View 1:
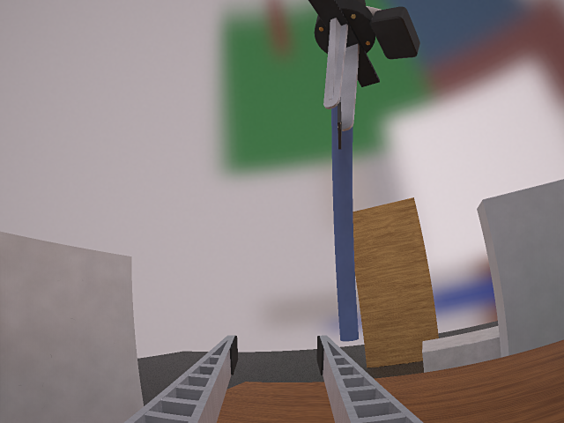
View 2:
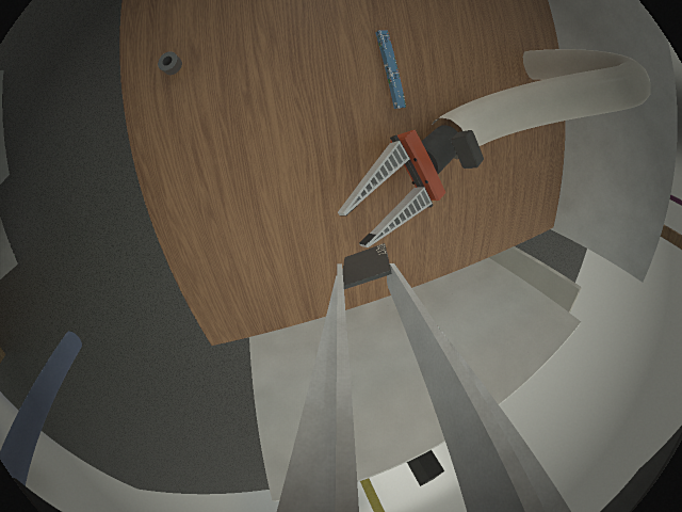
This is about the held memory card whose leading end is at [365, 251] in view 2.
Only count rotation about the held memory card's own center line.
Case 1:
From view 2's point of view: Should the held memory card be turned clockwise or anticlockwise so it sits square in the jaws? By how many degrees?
Clockwise, 23.7°

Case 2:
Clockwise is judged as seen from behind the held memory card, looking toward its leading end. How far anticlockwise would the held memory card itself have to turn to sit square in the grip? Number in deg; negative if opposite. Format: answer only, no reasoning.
-23.7

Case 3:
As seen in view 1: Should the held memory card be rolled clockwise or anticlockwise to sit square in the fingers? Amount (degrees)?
Anticlockwise, 23.7°

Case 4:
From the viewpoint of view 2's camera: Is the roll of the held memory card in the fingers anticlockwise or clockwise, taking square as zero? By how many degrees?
Anticlockwise, 23.7°
